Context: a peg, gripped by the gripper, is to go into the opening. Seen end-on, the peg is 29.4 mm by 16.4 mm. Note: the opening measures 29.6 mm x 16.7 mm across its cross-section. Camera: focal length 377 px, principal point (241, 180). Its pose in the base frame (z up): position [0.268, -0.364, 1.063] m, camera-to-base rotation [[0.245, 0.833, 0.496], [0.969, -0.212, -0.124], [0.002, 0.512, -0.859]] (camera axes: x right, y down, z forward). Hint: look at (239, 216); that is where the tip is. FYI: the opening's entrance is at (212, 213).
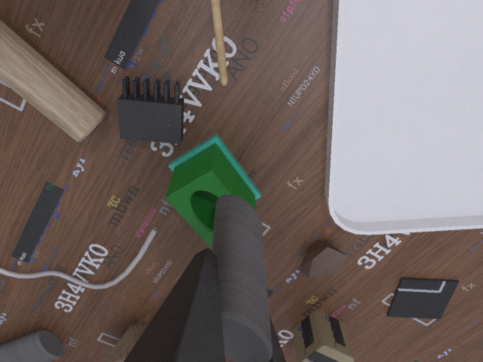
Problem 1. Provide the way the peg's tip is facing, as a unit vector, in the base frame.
[0.00, 0.00, -1.00]
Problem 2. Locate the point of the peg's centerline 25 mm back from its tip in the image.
(239, 253)
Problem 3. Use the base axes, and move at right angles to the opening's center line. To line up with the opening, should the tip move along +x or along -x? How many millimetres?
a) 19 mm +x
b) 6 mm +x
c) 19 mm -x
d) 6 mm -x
b
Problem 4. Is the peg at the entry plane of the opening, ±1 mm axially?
No
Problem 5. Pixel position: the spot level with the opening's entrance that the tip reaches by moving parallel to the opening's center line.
(239, 197)
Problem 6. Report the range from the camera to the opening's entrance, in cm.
19.2 cm
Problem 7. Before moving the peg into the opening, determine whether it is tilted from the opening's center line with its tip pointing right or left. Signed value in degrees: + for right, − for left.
0
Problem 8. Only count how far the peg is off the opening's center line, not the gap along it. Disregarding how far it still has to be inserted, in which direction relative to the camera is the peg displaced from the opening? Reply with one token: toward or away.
toward
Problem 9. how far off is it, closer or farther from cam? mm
closer, 11 mm
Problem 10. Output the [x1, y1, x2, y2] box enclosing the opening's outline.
[190, 192, 233, 233]
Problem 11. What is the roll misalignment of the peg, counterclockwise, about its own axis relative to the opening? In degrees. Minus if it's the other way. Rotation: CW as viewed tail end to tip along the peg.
+1
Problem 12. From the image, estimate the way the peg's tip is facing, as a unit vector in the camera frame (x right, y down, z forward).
[0.00, -0.51, 0.86]
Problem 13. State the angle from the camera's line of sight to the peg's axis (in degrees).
36°
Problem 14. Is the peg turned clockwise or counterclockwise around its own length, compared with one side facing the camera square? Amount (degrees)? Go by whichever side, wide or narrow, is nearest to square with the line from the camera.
Counterclockwise, 34°
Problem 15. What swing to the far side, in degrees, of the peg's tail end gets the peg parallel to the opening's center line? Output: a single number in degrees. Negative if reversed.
0
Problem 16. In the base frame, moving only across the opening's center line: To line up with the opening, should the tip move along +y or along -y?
-y
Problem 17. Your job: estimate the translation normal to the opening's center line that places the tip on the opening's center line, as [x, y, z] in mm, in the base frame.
[5.8, -15.9, 0.0]
